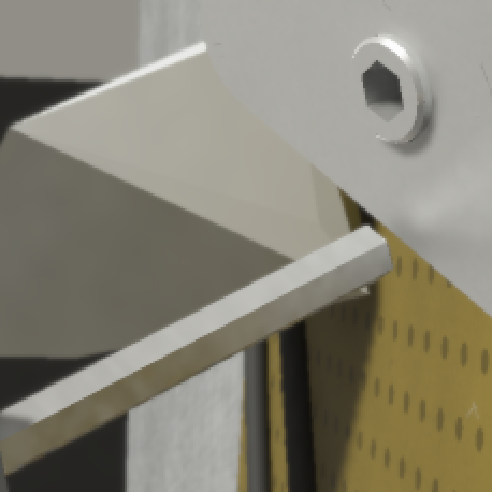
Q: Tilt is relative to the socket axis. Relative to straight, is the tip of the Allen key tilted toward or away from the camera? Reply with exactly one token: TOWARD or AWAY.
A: TOWARD
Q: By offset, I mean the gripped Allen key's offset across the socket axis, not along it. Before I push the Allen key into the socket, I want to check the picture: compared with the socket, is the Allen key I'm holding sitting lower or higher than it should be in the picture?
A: lower
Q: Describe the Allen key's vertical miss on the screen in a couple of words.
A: Too far down
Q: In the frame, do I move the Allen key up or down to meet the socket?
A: up
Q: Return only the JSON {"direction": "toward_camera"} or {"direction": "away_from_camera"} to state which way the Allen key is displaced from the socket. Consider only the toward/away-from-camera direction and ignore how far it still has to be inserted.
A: {"direction": "away_from_camera"}
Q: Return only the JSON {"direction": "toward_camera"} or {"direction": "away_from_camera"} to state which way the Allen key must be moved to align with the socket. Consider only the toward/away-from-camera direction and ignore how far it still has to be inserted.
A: {"direction": "toward_camera"}
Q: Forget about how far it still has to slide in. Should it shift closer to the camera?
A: Yes
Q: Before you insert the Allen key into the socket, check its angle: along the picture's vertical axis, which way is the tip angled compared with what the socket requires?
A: Up
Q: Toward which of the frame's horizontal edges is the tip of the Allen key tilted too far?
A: Toward the top edge
